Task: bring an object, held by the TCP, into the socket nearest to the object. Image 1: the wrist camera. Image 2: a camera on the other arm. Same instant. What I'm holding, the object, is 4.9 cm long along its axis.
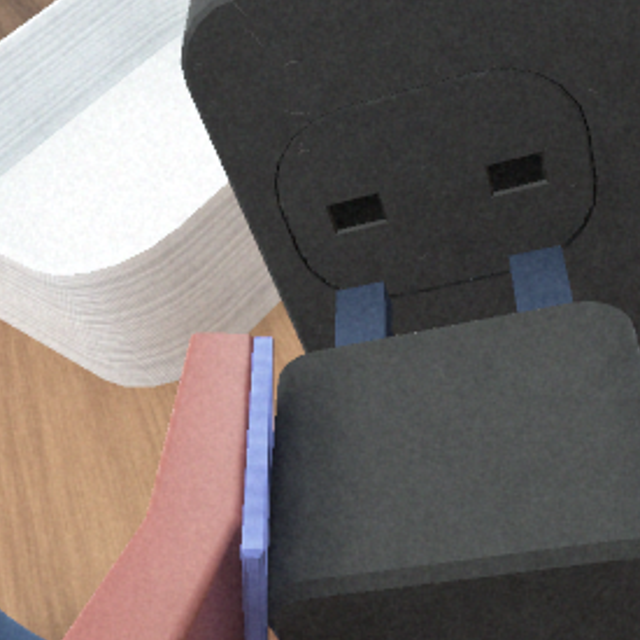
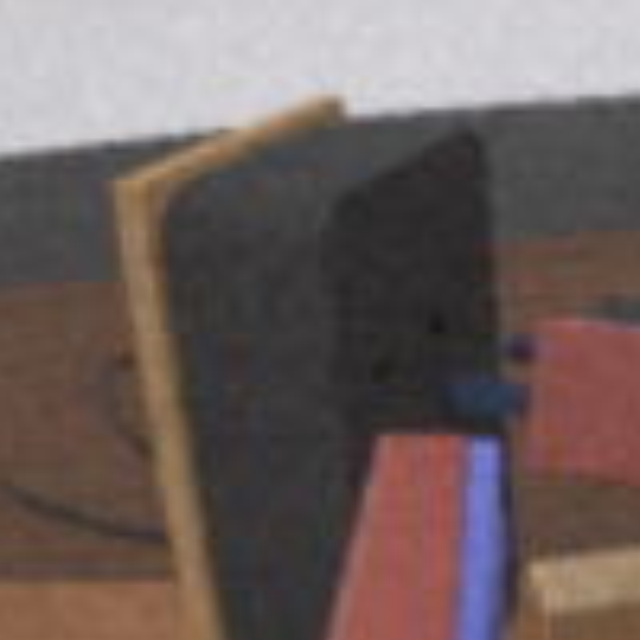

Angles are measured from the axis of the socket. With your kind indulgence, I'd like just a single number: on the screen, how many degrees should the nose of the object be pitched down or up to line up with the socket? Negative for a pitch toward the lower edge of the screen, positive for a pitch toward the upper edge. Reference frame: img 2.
-2°
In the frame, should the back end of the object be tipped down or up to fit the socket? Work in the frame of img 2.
up
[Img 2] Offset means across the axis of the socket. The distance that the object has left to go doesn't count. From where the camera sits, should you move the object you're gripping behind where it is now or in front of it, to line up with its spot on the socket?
In front
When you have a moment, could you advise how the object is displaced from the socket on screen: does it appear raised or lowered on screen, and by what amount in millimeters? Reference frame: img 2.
Lowered, 2 mm
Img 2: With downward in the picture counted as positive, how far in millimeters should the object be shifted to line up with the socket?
-2 mm
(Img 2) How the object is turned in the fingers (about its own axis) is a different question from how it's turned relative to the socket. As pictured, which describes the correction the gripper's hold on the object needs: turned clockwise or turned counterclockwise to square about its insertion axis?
It needs to be turned clockwise.
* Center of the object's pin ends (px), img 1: [448, 277]
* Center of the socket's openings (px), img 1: [435, 194]
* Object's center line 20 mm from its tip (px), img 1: [459, 398]
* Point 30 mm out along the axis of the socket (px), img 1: [458, 352]
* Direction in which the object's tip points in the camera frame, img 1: [0.05, -0.71, 0.70]
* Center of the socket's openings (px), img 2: [412, 348]
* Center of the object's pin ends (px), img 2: [484, 366]
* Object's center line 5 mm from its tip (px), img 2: [509, 370]
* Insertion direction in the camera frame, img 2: [-0.91, -0.12, 0.39]
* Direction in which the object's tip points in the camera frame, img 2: [-0.90, -0.15, 0.41]
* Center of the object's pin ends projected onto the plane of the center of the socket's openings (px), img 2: [413, 358]
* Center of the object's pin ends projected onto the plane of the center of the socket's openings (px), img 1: [438, 206]
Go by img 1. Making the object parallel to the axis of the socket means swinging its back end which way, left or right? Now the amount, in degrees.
2° right
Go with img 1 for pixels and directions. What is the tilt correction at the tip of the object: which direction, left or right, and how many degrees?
Left, 2°
